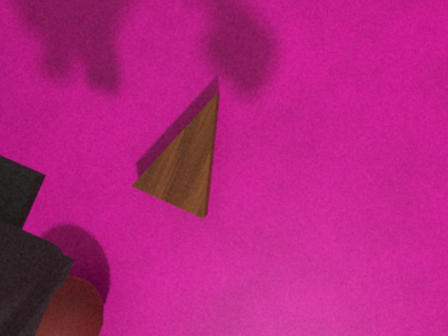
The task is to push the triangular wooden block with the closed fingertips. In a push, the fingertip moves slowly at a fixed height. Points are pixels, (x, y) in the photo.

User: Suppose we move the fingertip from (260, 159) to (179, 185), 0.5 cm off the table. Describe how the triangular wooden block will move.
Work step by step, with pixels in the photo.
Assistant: In the photo, it goes mostly left.
The center of mass is at (186, 164).
The push's line passes below the center of mass.
Pushing left, below the center of mass, turns it clockwise.
Answer: It slides, and turns clockwise by about 25° (seen from above).
